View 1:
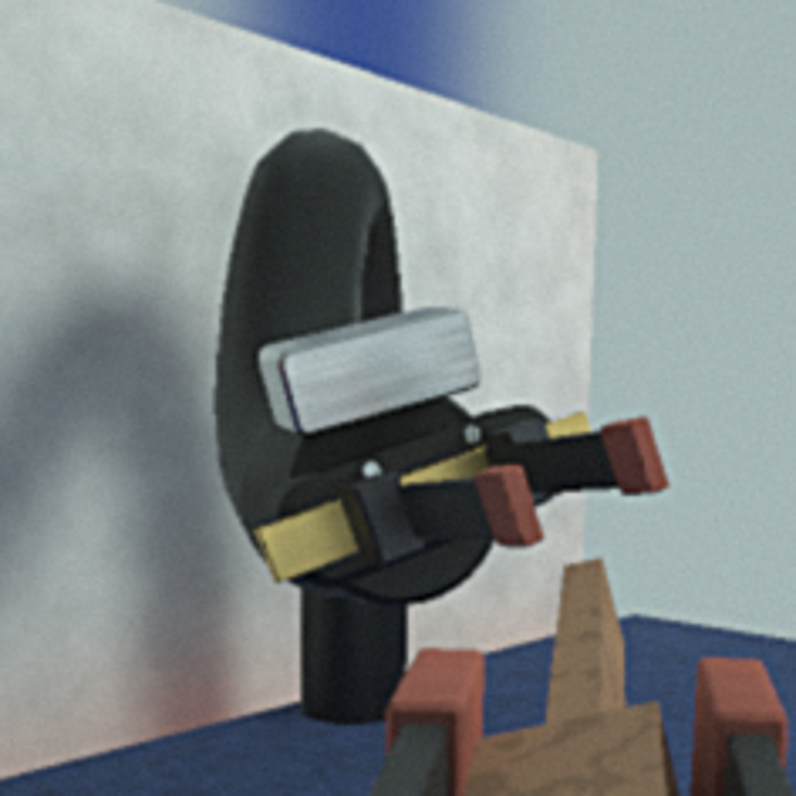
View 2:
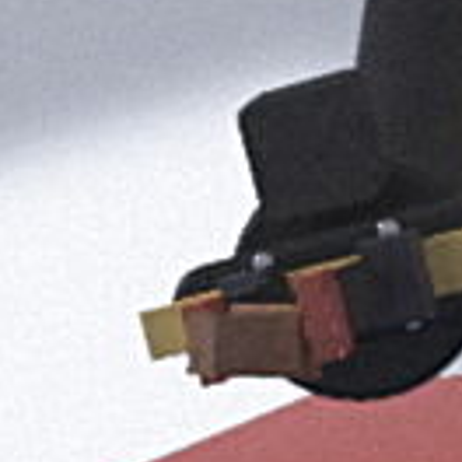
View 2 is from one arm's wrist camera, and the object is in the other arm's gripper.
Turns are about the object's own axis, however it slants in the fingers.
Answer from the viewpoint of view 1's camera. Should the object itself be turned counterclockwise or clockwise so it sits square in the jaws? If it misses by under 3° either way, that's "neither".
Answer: clockwise

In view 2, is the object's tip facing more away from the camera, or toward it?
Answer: toward
